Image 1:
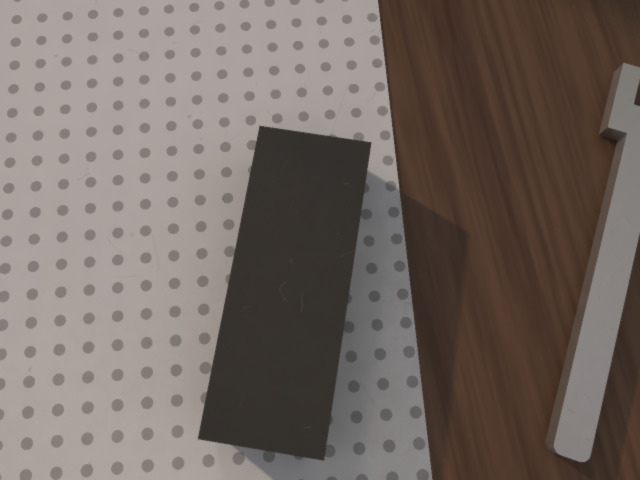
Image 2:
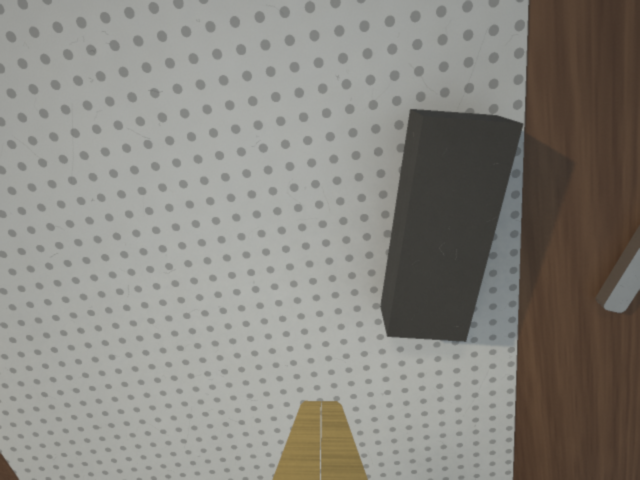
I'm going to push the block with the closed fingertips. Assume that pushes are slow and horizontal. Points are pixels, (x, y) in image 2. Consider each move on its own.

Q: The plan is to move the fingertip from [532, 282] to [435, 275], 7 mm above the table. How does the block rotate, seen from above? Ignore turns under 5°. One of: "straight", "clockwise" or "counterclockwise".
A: clockwise

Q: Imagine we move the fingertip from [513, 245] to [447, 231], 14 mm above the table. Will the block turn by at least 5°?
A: No

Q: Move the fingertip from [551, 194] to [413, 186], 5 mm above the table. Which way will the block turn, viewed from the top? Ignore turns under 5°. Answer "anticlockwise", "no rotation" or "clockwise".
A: anticlockwise

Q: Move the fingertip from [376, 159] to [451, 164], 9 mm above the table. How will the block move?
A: It slides, and turns clockwise by about 25° (seen from above).

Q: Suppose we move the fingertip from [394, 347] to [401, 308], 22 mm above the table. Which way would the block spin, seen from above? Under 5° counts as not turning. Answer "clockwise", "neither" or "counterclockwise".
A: neither

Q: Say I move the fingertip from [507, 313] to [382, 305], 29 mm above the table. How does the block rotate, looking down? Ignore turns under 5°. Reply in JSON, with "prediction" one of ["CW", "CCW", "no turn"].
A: {"prediction": "CW"}
